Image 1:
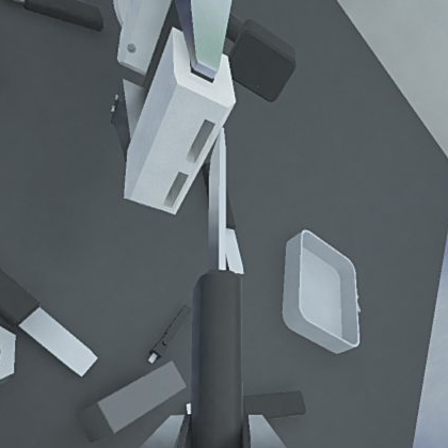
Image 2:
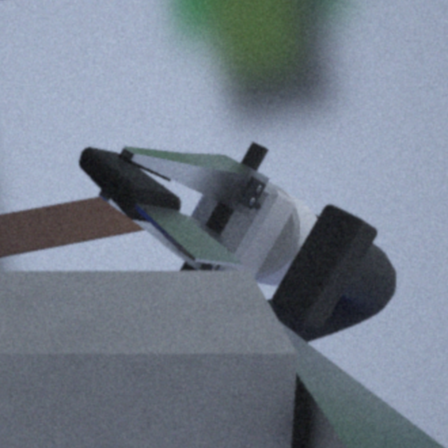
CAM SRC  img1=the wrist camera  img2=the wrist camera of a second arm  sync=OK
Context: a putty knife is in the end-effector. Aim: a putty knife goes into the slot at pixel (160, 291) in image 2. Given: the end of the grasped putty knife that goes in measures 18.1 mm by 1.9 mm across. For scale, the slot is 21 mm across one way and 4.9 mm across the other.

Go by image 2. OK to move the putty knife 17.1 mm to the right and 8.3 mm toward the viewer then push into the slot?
No. That move goes the wrong way. Swing the putty knife's back end 18° to the right and 11° away from the viewer, pivoting on its tip. Turn it 16° clockwise, as seen from its back end. Move the putty knife 17.1 mm to the left and 8.3 mm toward the viewer. Then slide it straight in.

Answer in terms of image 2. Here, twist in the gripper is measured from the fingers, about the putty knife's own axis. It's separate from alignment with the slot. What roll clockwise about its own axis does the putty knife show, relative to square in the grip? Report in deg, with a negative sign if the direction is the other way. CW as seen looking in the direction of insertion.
14
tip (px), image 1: (217, 143)
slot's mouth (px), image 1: (199, 142)
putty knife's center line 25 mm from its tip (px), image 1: (216, 209)
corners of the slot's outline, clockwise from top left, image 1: (204, 118), (215, 123), (194, 164), (184, 160)
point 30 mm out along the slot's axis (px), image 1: (203, 190)
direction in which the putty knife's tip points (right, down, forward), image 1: [0.00, -0.97, 0.24]
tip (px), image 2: (219, 263)
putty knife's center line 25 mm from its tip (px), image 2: (183, 232)
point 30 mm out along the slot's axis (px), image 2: (155, 250)
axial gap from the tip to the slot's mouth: 28.2 mm
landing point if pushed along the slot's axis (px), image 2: (237, 304)
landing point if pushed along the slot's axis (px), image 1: (211, 99)

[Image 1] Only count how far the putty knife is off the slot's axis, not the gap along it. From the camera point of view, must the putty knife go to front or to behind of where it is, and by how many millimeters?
To behind, 17.8 mm

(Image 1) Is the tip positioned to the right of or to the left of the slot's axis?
right

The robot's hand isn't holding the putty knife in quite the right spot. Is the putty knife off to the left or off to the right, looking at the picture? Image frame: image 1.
It's off to the right.
